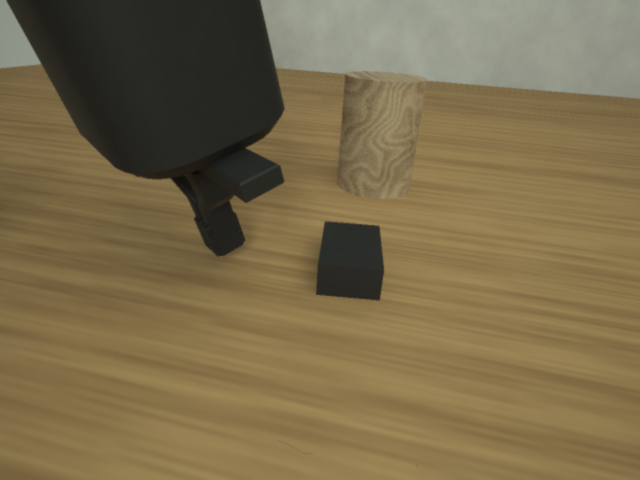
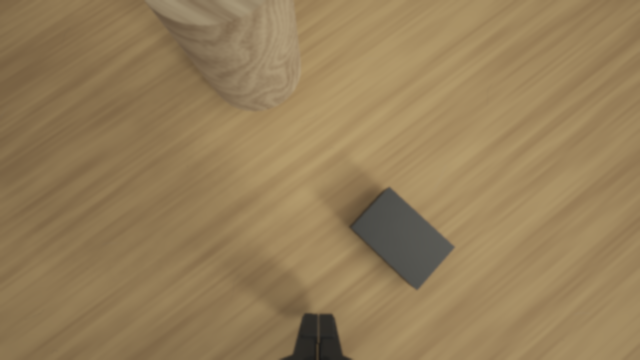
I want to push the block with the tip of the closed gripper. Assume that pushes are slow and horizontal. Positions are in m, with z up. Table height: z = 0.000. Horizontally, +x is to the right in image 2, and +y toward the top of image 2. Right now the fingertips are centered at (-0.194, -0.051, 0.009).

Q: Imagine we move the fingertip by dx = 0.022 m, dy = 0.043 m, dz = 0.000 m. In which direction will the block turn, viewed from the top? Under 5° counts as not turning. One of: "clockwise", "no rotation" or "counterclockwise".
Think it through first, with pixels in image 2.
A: The push goes from (318, 327) to (368, 223).
In image 2, it goes mostly up.
The center of mass is at (398, 236).
The push's line passes left of the center of mass.
Pushing up, left of the center of mass, turns it clockwise.
Answer: clockwise
